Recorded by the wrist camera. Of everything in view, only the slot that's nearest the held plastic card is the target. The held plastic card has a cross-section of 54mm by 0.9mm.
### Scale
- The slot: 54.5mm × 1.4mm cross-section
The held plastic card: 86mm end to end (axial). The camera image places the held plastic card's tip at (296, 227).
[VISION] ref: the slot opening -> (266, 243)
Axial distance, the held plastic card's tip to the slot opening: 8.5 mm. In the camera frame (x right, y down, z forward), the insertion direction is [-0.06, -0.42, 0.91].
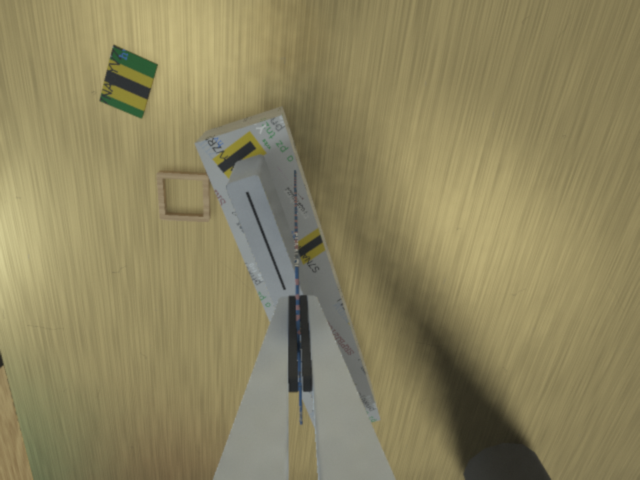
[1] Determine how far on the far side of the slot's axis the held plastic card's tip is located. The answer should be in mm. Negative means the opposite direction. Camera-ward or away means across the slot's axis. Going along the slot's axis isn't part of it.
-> -12.3

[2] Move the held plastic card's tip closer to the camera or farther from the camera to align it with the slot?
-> farther

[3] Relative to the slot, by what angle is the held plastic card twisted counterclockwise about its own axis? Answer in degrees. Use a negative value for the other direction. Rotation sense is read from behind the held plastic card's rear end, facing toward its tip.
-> -16

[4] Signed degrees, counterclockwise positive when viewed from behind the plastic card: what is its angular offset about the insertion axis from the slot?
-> -16

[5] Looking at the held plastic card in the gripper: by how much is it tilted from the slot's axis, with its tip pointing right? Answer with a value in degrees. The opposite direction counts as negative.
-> 1
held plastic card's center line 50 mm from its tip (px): (297, 285)
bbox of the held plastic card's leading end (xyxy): [294, 172, 299, 276]
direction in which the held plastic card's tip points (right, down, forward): [-0.04, -0.43, 0.90]
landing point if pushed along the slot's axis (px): (296, 220)
